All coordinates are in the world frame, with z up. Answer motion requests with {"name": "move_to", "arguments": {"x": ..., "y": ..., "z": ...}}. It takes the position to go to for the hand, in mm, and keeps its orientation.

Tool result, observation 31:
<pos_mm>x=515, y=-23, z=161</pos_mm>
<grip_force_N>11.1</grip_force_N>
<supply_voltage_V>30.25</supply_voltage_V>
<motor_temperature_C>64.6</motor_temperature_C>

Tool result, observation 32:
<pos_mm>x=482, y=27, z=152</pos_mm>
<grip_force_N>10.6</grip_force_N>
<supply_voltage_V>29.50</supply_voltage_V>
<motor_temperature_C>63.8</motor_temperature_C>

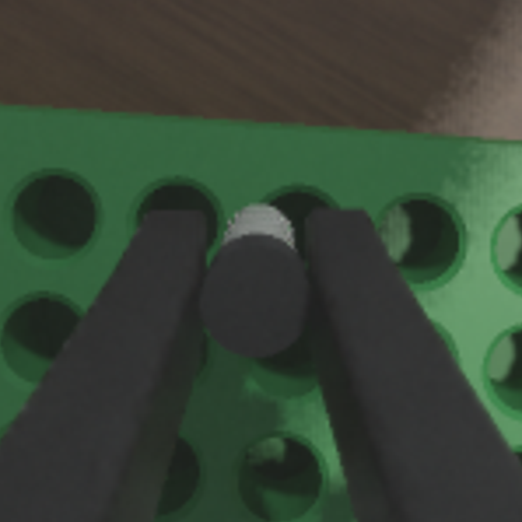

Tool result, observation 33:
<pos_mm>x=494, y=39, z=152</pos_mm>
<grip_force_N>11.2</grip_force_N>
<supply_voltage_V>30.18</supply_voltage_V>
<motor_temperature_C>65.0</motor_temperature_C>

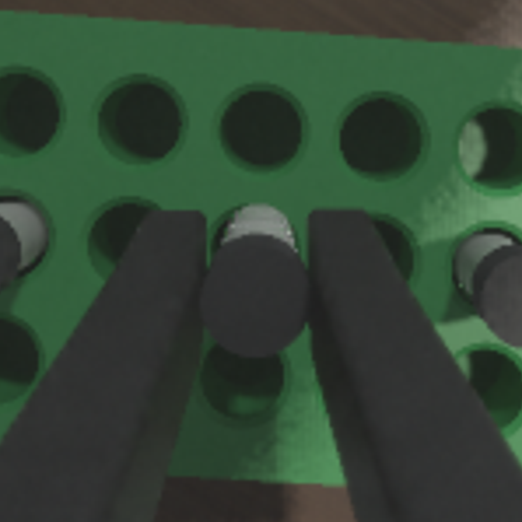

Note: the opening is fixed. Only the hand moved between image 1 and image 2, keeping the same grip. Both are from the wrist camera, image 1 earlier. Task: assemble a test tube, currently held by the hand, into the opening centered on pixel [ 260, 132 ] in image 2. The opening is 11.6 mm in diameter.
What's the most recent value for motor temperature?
65.0 C
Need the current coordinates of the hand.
x=494, y=39, z=152
